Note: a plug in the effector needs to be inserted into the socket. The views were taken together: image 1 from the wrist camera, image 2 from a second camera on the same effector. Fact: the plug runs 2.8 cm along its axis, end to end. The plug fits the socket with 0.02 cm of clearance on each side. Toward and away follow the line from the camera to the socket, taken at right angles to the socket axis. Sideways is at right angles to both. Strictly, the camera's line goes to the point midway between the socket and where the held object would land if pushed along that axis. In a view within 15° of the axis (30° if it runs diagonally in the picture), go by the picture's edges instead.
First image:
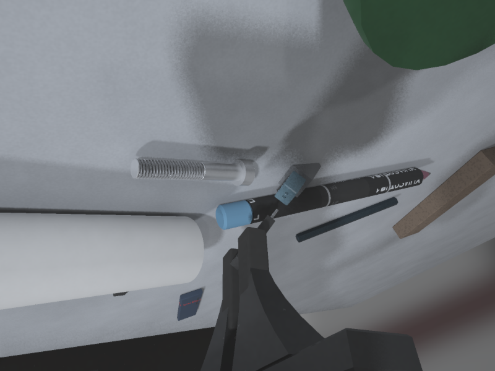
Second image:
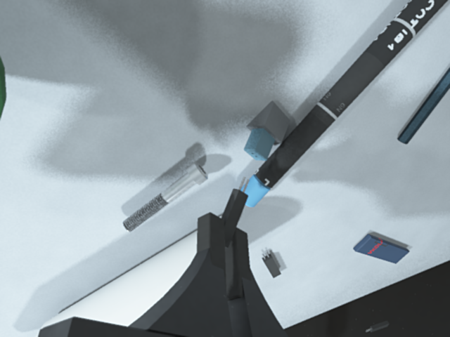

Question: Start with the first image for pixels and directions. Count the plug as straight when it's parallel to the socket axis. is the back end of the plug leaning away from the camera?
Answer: yes

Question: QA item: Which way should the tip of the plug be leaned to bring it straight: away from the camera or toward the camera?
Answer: The tip should be leaned 2.2° away from the camera.

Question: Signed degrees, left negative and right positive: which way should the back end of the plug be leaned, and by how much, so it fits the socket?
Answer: +1.6°

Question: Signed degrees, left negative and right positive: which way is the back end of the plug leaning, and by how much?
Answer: -1.6°

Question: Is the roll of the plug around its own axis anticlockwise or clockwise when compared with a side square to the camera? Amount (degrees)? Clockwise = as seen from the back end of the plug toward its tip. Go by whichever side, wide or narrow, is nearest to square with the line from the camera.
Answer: Hard to tell from this view: somewhere between 8.0 degrees clockwise and 28.0 degrees anticlockwise. A closer look or another angle would help.

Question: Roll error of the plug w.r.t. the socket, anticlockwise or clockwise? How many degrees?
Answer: Hard to tell from this view: somewhere between 21.0 degrees clockwise and 13.0 degrees anticlockwise. I'd look again from closer, or from another side.

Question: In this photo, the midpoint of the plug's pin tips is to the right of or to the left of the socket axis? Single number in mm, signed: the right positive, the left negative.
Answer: +1

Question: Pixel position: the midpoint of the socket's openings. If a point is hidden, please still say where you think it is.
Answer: [285, 195]

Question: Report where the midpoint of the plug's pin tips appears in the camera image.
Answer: [275, 211]

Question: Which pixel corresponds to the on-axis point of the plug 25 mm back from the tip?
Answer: [241, 257]

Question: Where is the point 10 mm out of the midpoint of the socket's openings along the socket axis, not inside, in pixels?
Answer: [274, 210]

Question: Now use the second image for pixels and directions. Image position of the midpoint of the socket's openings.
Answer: [254, 155]

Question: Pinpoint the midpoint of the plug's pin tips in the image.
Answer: [246, 178]

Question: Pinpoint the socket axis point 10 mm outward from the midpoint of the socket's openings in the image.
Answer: [245, 177]

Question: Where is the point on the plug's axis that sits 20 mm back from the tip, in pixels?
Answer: [227, 224]

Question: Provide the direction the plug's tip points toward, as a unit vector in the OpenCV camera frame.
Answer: [0.38, -0.90, 0.22]

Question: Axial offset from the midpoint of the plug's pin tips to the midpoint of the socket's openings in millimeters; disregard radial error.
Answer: 11 mm

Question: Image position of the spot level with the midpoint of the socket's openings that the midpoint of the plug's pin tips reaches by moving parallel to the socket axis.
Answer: [256, 155]

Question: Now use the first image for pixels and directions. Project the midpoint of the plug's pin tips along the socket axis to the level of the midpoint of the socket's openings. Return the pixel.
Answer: [286, 196]

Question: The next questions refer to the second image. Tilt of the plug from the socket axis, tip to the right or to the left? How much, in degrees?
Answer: left, 0.7 degrees
